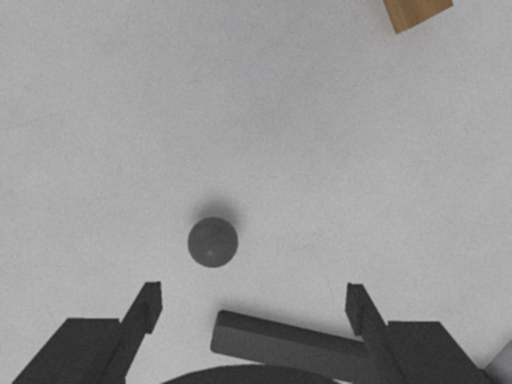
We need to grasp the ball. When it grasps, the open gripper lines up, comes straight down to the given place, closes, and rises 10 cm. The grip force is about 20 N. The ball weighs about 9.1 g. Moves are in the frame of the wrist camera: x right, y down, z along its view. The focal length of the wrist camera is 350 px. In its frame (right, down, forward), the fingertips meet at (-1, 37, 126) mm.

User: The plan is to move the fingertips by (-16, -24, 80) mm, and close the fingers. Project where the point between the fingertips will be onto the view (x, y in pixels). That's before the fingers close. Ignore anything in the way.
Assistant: (226, 215)

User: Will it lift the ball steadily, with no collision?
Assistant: No
